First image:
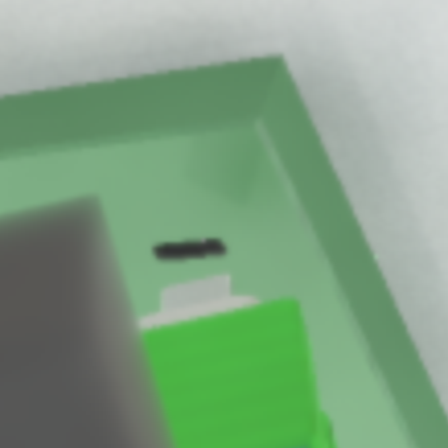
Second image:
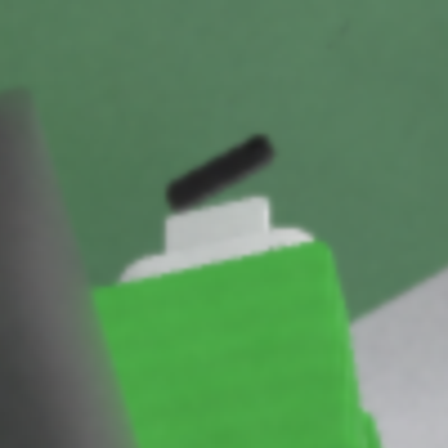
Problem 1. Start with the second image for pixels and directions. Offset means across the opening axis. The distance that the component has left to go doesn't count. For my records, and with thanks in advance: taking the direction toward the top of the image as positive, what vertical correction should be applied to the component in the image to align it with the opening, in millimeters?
+0.7 mm

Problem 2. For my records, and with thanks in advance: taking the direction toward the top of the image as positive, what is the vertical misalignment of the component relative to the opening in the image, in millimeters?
-0.7 mm

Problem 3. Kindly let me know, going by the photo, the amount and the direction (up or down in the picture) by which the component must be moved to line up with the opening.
Up, 0.7 mm

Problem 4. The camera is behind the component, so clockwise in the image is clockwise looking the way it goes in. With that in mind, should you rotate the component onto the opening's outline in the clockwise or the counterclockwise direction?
Rotate it in the counterclockwise direction.

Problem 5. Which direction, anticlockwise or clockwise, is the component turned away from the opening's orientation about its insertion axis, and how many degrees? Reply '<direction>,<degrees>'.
clockwise,7

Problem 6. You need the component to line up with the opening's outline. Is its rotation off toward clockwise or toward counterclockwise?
It's off toward clockwise.

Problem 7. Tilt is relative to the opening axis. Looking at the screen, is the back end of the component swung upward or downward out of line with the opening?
downward

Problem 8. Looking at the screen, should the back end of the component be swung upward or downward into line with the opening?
upward

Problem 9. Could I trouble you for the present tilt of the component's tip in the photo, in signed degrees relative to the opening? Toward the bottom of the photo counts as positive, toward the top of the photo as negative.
-14°

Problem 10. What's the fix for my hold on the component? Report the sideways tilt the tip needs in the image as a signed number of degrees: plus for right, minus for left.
-16°

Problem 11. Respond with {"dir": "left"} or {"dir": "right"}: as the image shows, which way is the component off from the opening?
{"dir": "left"}

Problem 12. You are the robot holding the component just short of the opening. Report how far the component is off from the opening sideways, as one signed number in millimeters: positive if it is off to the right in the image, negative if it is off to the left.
-1.8 mm
